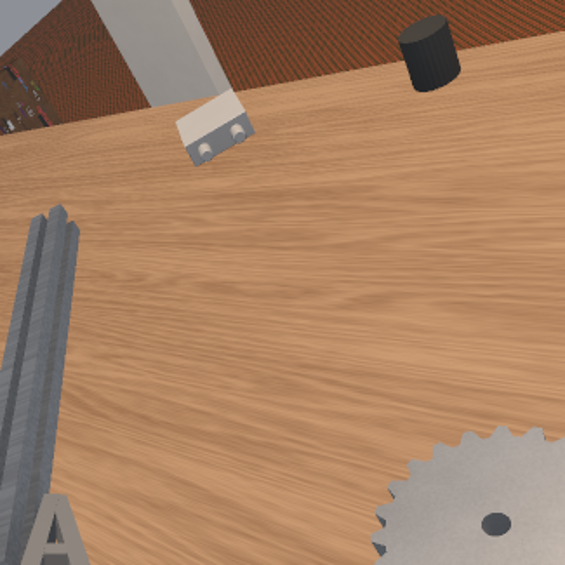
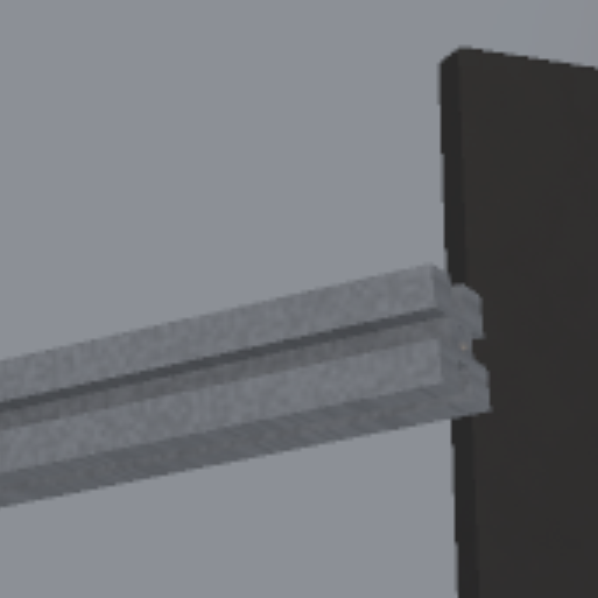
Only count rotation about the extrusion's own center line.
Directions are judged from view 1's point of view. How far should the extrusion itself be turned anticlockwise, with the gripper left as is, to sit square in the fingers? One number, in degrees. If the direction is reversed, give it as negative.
-30
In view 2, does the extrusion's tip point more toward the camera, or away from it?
Toward
